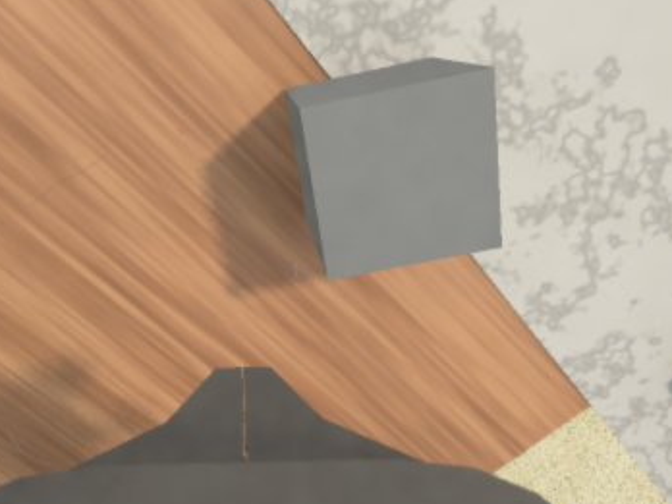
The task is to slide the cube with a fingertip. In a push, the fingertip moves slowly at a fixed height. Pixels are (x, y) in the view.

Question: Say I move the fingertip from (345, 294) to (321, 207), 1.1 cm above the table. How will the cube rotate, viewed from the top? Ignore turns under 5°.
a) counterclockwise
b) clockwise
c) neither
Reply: b
